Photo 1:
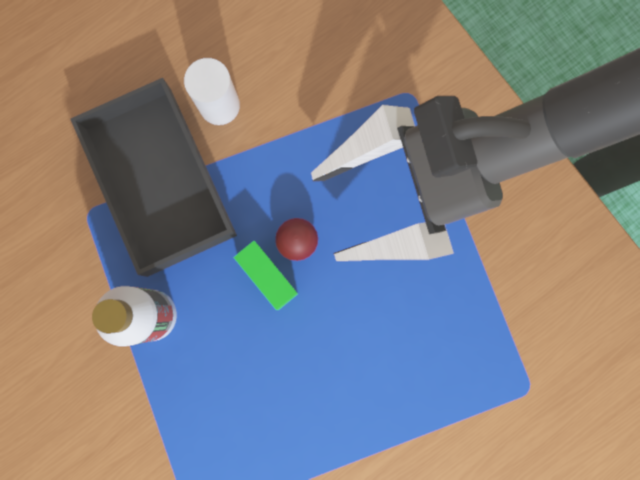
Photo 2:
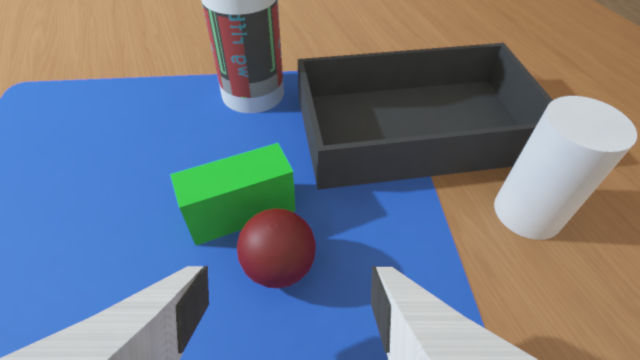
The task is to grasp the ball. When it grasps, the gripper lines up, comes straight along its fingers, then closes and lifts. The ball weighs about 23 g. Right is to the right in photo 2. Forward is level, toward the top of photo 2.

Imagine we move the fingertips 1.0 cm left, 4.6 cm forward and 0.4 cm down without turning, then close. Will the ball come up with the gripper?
No.

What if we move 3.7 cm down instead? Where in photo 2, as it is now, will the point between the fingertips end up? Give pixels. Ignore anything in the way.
(293, 318)

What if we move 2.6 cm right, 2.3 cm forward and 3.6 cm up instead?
(354, 191)

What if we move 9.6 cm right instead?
(511, 286)

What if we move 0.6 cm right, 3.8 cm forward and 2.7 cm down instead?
(305, 242)

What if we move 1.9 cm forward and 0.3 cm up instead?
(292, 243)
